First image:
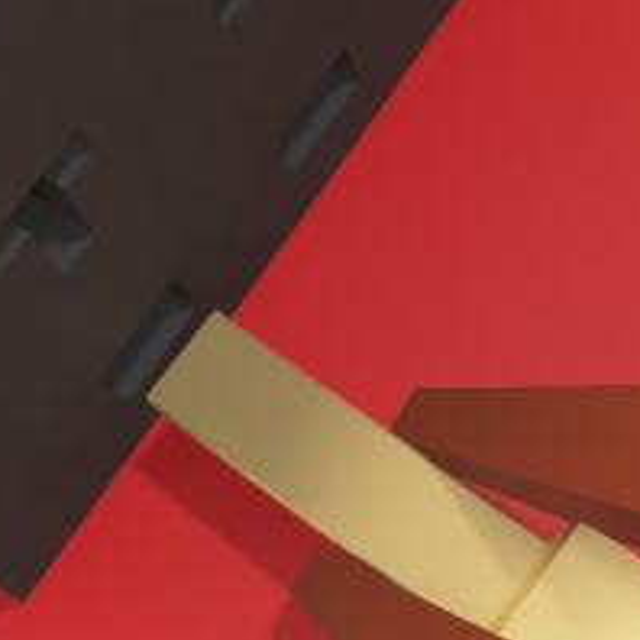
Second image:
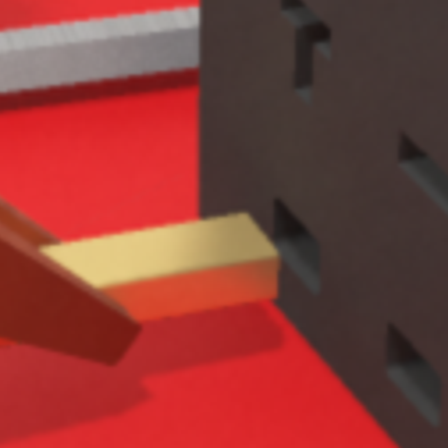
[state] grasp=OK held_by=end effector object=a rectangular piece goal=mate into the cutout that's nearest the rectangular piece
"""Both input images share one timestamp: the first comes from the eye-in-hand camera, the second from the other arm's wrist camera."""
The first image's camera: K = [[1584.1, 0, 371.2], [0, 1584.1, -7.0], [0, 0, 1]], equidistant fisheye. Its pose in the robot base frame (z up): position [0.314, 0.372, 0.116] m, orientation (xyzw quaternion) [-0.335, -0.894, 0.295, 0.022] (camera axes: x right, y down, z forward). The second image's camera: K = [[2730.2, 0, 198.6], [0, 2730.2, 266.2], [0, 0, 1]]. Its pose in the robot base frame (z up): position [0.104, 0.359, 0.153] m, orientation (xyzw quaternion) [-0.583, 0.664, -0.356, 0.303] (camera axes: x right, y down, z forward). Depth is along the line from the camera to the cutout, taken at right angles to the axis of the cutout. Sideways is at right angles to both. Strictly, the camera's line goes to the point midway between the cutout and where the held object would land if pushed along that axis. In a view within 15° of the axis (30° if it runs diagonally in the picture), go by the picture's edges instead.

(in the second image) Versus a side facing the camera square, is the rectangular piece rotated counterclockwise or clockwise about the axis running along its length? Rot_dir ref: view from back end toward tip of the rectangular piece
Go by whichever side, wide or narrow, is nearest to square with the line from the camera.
Clockwise
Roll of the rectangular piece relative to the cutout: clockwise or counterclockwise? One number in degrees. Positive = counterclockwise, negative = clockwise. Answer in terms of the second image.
3.4
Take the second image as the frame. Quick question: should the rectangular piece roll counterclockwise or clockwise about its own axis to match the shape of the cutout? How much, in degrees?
3.4° clockwise
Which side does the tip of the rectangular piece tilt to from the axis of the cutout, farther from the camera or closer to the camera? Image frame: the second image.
Closer
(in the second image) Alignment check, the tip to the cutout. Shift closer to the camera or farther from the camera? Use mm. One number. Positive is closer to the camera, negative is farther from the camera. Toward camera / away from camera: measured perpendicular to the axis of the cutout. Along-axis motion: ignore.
-0.3
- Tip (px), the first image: (191, 364)
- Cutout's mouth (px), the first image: (149, 342)
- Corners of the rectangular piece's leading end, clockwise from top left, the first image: (216, 308), (237, 331), (167, 419), (144, 399)
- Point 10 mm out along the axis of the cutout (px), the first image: (256, 409)
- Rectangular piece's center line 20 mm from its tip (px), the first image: (405, 519)
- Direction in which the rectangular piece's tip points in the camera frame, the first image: [-0.77, -0.43, 0.48]
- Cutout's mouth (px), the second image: (296, 245)
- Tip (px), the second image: (260, 255)
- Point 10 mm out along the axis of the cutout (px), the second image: (200, 270)
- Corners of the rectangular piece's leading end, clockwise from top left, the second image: (244, 211), (278, 253), (276, 300), (242, 257)
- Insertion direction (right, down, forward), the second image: [0.90, -0.23, 0.36]
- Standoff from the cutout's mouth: 3.9 mm
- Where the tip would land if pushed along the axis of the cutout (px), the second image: (297, 245)
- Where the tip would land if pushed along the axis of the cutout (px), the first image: (150, 338)
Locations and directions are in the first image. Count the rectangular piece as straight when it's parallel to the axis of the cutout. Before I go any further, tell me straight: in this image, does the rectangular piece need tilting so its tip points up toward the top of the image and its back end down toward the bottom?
No
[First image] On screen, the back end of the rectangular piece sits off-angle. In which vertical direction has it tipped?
Down
